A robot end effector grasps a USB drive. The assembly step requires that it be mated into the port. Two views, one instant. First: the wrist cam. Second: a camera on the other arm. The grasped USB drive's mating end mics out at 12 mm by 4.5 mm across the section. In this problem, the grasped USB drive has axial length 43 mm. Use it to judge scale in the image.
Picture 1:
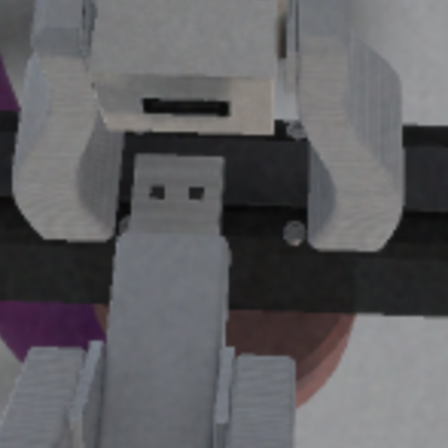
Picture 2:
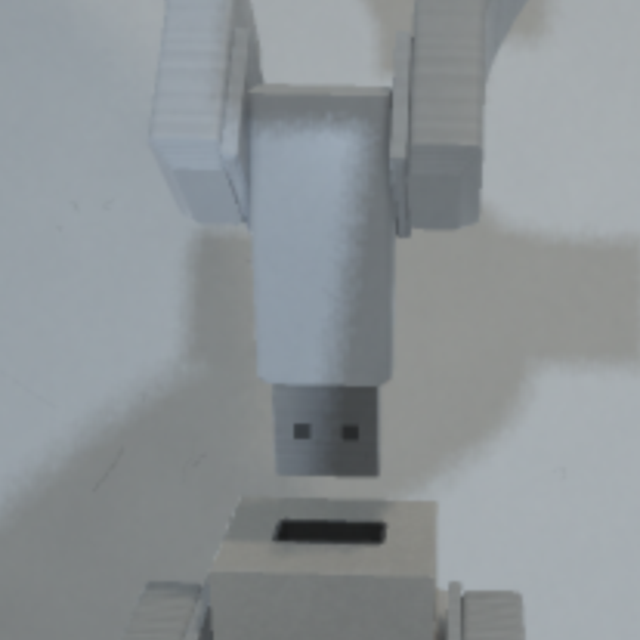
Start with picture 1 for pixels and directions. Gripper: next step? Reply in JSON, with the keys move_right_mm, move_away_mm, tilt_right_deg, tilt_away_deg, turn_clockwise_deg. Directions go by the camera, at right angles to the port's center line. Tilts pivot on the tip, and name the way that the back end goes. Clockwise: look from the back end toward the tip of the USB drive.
{"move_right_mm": 0.0, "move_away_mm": 0.0, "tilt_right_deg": 0, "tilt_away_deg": 0, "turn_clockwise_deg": 0}
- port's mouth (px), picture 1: (185, 107)
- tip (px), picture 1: (181, 160)
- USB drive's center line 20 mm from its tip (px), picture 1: (169, 302)
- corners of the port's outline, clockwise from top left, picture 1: (140, 98), (227, 100), (228, 115), (144, 113)
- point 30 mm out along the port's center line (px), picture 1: (168, 314)
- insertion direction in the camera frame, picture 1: [0.04, -0.89, 0.45]
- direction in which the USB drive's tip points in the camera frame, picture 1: [0.04, -0.89, 0.45]
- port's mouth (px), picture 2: (330, 531)
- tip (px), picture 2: (329, 468)
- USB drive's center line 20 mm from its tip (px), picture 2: (326, 303)
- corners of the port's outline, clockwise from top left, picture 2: (282, 520), (383, 523), (380, 543), (275, 540)
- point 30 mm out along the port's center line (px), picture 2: (325, 288)
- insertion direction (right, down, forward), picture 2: [-0.02, 0.93, 0.36]
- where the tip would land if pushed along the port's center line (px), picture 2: (330, 532)
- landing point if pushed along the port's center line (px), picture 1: (185, 107)
